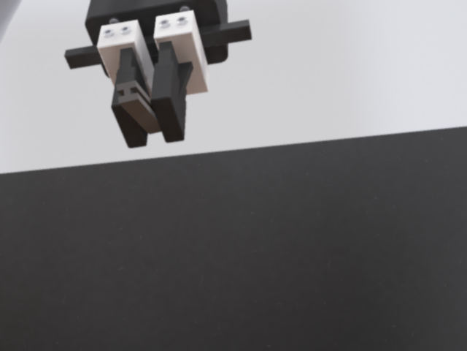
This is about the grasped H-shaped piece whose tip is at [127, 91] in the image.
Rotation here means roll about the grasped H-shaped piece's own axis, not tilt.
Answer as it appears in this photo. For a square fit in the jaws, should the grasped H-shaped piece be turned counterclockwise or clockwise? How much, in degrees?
Clockwise, 5°
